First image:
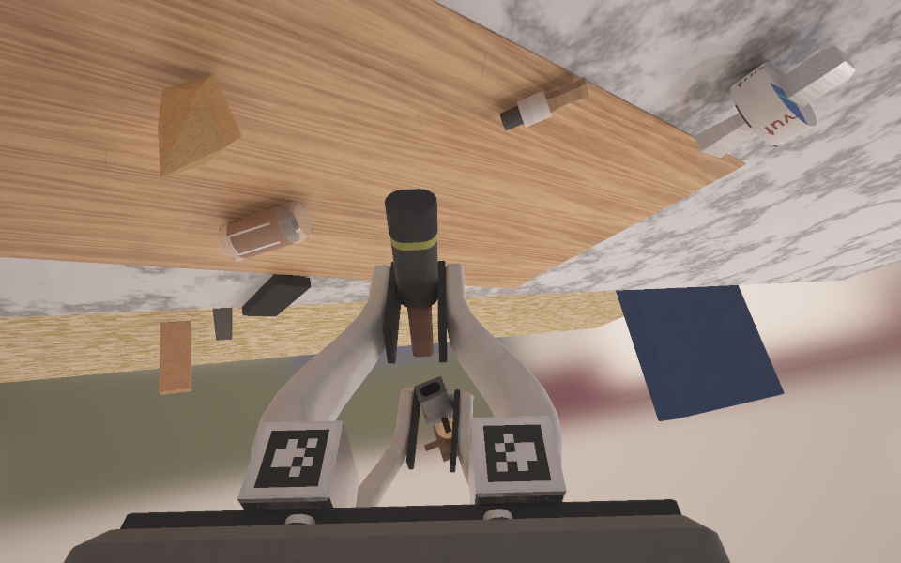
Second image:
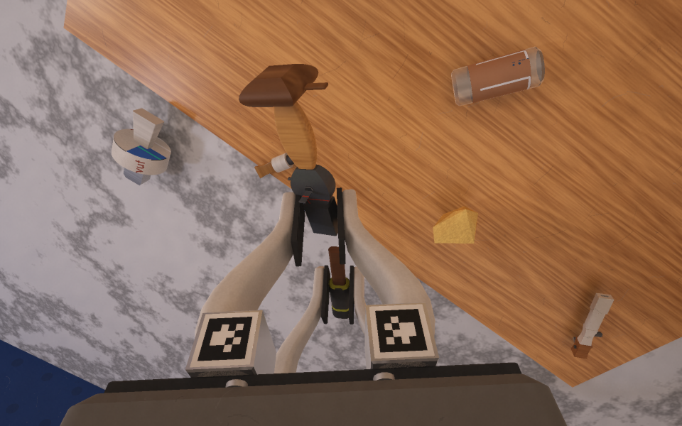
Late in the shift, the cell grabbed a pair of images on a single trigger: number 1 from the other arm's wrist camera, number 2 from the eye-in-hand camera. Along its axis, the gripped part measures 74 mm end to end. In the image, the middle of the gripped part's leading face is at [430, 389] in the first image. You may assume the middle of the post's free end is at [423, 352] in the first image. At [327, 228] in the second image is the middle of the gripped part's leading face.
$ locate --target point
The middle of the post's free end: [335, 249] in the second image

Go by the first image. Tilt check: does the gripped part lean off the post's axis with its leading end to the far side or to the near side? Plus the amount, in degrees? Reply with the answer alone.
4.4° to the near side
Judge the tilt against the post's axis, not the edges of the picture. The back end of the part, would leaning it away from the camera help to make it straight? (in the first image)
No
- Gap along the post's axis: 23 mm
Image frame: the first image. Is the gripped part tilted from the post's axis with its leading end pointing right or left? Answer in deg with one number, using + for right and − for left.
-9.8
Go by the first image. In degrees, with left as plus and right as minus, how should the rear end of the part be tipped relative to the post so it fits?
+9.8°
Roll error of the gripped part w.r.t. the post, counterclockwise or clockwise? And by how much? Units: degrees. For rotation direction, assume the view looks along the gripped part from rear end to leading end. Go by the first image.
14.3° clockwise
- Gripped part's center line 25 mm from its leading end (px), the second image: [314, 187]
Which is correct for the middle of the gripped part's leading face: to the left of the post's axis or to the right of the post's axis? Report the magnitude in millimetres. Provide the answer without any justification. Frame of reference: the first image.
2 mm right
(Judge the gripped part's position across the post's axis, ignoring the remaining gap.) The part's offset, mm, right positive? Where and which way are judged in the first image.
2 mm
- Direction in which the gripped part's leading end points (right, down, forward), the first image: [-0.16, -0.56, -0.81]
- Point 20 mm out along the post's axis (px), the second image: [333, 225]
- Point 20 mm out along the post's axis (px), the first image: [425, 377]
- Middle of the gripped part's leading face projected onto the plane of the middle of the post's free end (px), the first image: [428, 361]
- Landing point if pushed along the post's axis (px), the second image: [331, 256]
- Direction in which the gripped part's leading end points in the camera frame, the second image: [0.21, 0.71, 0.67]
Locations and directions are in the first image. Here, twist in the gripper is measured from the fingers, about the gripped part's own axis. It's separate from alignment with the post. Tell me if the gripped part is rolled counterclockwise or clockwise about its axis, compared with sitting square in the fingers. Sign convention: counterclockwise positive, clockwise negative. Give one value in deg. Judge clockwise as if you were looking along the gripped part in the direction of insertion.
-22.8
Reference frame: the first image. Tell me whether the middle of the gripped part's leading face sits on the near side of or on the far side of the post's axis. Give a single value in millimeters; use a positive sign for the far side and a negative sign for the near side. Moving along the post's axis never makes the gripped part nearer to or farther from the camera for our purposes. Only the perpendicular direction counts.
-4
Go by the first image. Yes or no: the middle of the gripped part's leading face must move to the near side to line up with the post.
No
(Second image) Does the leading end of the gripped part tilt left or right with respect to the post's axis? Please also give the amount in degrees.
8.5° right
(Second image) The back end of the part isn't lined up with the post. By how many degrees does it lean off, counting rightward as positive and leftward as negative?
-8.5°
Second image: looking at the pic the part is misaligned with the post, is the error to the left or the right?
to the left
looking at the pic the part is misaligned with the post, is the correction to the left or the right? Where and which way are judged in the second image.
to the right
